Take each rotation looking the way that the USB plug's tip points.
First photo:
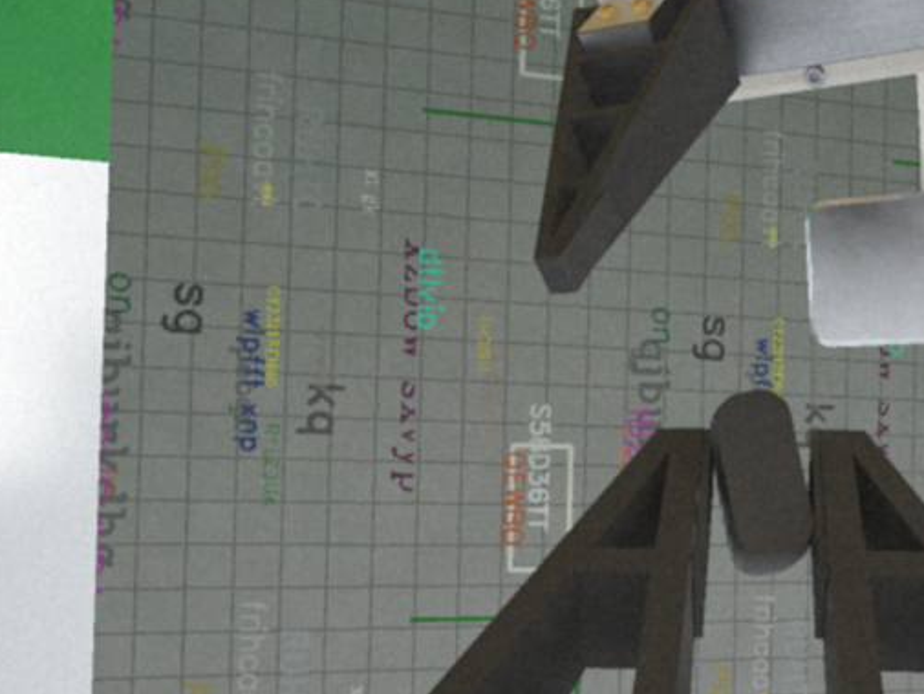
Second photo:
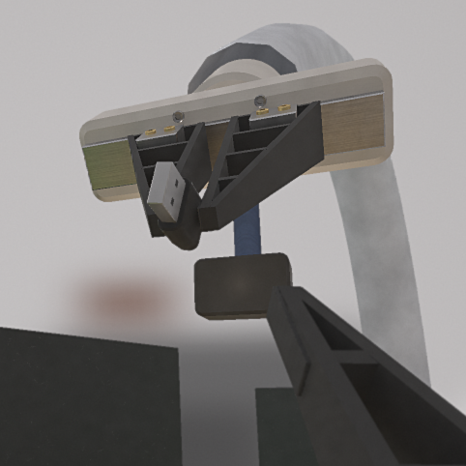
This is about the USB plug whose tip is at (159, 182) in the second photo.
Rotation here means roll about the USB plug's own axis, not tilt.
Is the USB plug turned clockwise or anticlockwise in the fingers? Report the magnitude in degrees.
Anticlockwise, 12 deg
